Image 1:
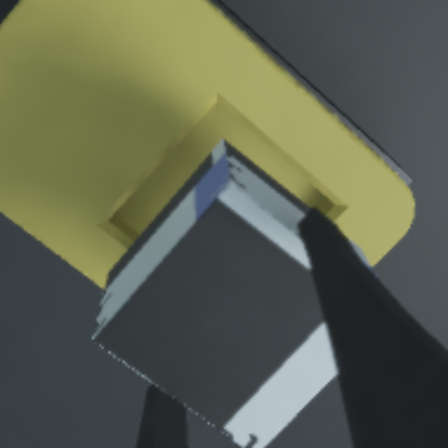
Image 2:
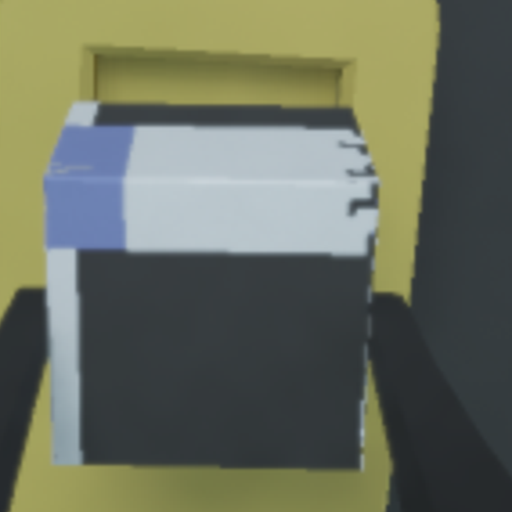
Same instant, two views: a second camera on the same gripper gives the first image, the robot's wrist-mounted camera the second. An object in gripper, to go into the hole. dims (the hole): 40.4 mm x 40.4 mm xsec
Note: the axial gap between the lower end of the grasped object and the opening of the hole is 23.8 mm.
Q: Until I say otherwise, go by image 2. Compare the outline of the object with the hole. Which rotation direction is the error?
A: Counterclockwise

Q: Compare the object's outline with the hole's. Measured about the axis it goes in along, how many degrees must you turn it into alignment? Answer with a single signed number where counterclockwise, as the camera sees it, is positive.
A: -2 degrees

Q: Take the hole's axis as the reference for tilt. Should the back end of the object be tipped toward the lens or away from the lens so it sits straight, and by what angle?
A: Toward the lens, 3°

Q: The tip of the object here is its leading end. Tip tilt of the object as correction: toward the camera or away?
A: As correction, the tip should be tilted 3° away from the camera.
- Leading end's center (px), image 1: (234, 259)
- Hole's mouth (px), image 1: (222, 215)
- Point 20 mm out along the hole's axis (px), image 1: (230, 250)
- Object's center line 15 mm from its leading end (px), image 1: (238, 290)
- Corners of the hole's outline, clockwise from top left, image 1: (217, 103), (337, 207), (227, 317), (107, 223)
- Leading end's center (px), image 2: (210, 231)
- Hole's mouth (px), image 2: (211, 183)
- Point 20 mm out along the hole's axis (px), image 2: (210, 225)
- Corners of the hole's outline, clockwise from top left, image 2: (92, 57), (343, 71), (323, 303), (85, 289)
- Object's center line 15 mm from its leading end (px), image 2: (209, 277)
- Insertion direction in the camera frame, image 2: [0.02, -0.25, 0.97]
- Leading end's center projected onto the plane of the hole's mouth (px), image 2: (211, 180)
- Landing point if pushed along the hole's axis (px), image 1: (224, 217)
